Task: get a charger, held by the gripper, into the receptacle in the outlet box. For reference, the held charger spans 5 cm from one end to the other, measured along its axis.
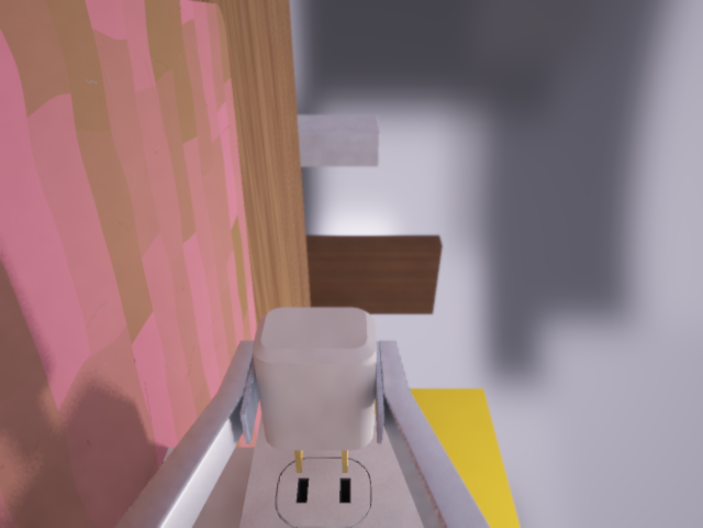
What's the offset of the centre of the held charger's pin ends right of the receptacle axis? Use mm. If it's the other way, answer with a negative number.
0
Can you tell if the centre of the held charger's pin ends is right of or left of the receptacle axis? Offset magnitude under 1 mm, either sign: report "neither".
neither
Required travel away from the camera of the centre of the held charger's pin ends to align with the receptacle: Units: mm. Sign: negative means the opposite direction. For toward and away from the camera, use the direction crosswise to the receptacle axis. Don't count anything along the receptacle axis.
0
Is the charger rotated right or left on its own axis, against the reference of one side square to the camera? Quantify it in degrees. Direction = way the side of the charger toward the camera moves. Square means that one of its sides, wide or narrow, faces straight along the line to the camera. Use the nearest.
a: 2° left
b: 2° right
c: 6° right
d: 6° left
d
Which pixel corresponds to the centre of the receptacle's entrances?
(323, 490)
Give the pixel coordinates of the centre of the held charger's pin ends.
(322, 464)
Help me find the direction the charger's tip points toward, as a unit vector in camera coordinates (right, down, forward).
[0.00, 0.84, 0.54]
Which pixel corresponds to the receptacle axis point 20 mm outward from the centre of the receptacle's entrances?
(321, 447)
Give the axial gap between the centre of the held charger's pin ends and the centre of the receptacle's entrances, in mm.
13 mm
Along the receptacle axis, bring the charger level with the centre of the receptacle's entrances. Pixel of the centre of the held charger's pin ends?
(323, 490)
